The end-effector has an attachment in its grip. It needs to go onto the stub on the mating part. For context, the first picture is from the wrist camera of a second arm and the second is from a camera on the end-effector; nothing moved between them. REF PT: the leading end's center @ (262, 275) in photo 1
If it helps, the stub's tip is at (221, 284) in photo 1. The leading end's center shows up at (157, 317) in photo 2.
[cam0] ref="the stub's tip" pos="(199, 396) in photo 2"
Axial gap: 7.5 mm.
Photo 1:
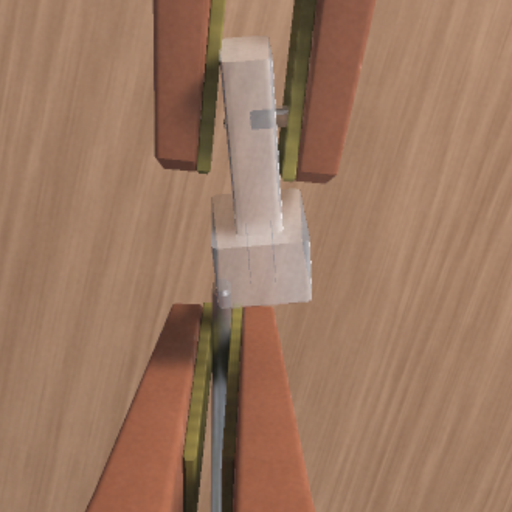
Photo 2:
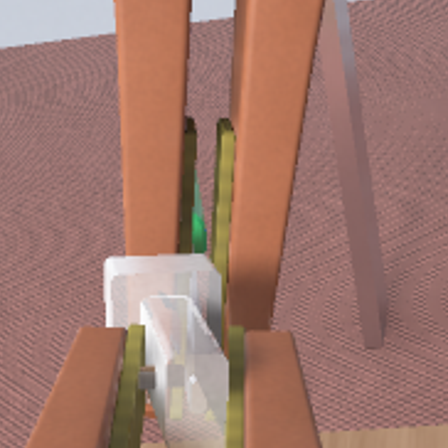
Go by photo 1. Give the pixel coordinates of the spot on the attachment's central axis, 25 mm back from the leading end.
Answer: (247, 86)
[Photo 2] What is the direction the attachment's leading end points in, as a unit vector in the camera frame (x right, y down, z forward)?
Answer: [-0.17, -0.21, 0.96]
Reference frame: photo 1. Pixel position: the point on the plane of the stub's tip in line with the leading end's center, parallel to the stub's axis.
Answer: (261, 328)
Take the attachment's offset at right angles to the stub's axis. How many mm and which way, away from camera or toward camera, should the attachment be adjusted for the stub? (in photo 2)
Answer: 13.8 mm away from the camera.
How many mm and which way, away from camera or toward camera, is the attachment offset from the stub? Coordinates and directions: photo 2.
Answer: 13.8 mm toward the camera.
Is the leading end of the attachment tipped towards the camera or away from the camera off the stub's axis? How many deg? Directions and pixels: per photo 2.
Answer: Away, 7°
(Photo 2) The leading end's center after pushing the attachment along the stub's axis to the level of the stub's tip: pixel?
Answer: (156, 291)
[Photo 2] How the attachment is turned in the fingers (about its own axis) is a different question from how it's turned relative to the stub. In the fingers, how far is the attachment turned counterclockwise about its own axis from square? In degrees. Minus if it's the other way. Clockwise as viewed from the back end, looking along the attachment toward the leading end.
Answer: 1
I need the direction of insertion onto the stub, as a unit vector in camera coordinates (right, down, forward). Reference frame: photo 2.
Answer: [-0.07, -0.34, 0.94]
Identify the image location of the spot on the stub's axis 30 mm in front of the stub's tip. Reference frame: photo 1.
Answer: (224, 77)
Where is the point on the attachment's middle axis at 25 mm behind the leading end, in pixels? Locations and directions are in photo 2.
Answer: (190, 389)
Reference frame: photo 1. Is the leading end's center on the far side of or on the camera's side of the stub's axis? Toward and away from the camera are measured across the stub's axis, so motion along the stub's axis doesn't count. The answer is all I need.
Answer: Camera's side
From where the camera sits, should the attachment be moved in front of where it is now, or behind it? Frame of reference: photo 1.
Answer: behind
